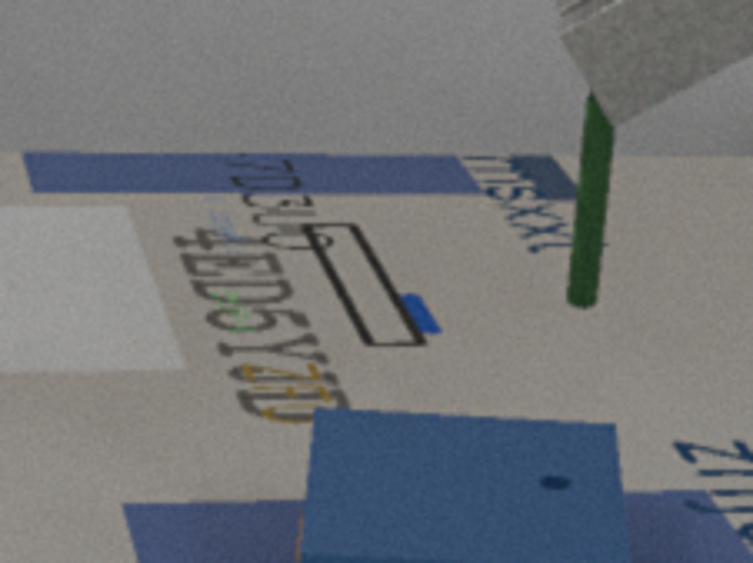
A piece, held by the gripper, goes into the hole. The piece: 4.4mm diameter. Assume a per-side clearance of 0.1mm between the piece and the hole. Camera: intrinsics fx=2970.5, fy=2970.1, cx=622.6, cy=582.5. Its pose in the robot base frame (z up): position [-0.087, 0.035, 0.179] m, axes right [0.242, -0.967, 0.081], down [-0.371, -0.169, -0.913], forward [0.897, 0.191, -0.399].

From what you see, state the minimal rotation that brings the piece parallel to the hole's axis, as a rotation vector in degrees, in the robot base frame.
[-1, -2, 0]
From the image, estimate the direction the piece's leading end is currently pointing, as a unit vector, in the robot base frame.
[0.05, 0.03, -1.00]
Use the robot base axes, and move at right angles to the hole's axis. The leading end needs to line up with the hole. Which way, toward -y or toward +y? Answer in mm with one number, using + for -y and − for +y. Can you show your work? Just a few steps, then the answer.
Move to the right ≈ -1.5 mm, along [0.23, -0.97, -0.01]
Move away from the viewer ≈ 3.2 mm, along [0.97, 0.23, 0.08]
y: -1.5 × -0.97 + 3.2 × 0.23 = 2.2 mm
Answer: -2.2
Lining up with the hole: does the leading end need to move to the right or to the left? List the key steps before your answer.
Leading end at (581, 304), hole at (555, 483)
Gap along the axis ≈ 29.4 mm
Pushed straight in, it lands at (565, 493)
Its miss has a component of 10.8 px to the right
Scale that way ≈ 6.95 px/mm
Offset = 10.8 / 6.95 = 1.6 mm
Answer: left
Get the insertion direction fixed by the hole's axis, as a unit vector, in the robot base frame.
[0.07, 0.02, -1.00]
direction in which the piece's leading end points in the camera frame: [-0.10, 0.89, 0.45]
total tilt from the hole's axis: 2°
